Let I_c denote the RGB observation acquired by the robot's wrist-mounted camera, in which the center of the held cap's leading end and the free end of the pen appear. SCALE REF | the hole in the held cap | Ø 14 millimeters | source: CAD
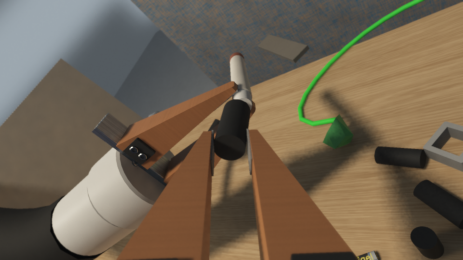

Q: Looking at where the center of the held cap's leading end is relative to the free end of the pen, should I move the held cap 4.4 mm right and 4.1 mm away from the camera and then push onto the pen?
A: No. Swing the held cap's tail end 9 deg right and 4 deg towards the camera, pivoting on its leading end. Then make that move, and push it straight on.
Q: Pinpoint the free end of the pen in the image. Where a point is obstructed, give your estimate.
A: (244, 111)
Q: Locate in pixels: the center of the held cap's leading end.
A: (236, 110)
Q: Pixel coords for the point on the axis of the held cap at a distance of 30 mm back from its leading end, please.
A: (230, 140)
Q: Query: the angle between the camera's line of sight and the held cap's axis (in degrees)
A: 31 deg
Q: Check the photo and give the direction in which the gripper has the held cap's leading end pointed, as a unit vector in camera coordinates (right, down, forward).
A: [0.12, -0.57, 0.81]
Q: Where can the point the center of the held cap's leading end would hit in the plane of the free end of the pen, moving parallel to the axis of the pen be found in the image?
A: (236, 106)
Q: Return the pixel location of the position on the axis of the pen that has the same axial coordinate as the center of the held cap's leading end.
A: (244, 116)
